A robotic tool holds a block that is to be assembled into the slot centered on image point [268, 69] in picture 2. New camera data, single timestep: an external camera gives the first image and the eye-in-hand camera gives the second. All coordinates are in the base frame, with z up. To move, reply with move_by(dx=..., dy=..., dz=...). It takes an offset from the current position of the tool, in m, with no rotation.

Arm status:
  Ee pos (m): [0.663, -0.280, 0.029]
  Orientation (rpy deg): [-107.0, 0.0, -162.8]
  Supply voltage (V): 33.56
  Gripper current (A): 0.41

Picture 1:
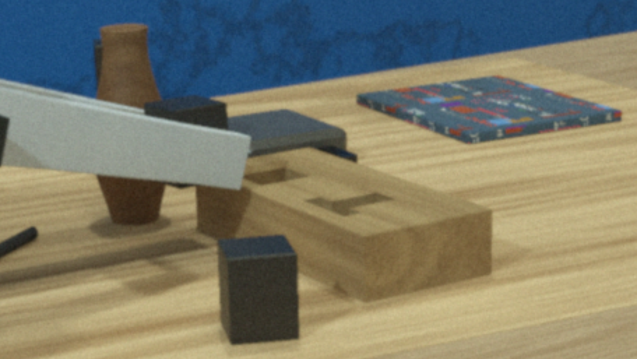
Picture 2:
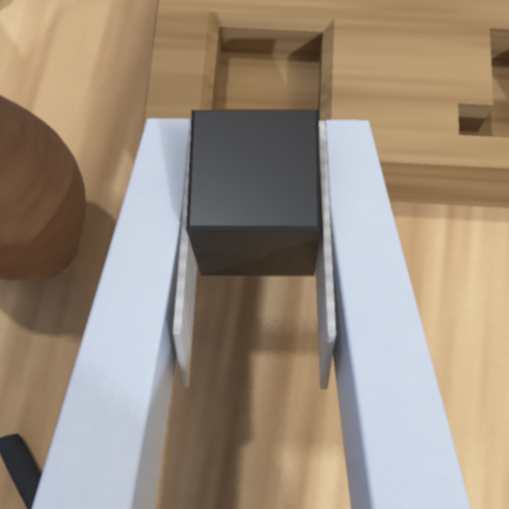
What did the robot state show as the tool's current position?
[0.663, -0.280, 0.029]

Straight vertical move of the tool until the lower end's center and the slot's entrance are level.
move_by(dx=0.000, dy=0.000, dz=-0.003)

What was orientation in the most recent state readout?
[-107.0, 0.0, -162.8]
